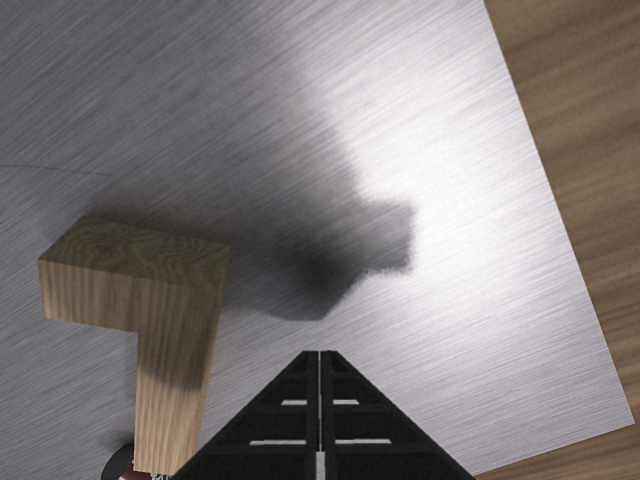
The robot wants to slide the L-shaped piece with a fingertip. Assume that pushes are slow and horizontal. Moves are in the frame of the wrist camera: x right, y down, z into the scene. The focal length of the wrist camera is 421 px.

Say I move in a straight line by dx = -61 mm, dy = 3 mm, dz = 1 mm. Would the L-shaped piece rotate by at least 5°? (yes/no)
yes

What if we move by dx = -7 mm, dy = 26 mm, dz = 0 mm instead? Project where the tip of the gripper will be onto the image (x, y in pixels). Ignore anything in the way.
[296, 443]
